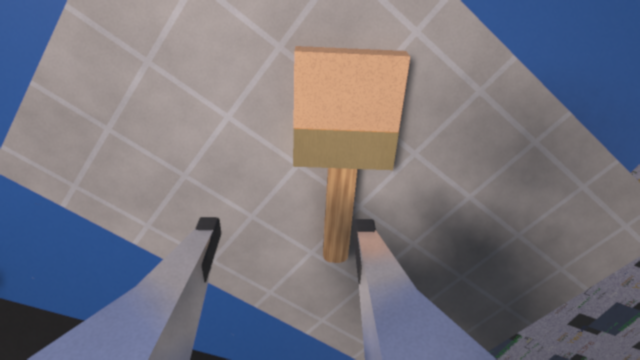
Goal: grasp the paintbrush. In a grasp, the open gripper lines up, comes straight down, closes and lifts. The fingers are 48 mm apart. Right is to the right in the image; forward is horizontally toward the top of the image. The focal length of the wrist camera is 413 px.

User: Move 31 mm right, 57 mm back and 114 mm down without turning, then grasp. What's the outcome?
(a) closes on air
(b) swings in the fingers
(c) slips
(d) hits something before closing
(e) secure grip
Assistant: e

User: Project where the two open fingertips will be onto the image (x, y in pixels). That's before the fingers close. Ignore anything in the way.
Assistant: [311, 188] and [383, 189]

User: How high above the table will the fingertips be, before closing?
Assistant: 6 mm

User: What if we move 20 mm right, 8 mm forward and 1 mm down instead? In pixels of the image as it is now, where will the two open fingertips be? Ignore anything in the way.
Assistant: [275, 207] and [410, 209]

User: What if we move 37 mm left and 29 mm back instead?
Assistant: [136, 283] and [257, 284]

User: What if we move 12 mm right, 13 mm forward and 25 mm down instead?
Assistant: [259, 161] and [379, 163]

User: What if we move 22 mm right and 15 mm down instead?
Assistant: [283, 202] and [405, 203]

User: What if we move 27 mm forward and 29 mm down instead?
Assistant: [227, 124] and [351, 126]

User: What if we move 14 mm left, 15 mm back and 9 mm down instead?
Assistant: [194, 242] and [314, 243]

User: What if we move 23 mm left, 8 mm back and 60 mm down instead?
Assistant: [202, 163] and [298, 165]
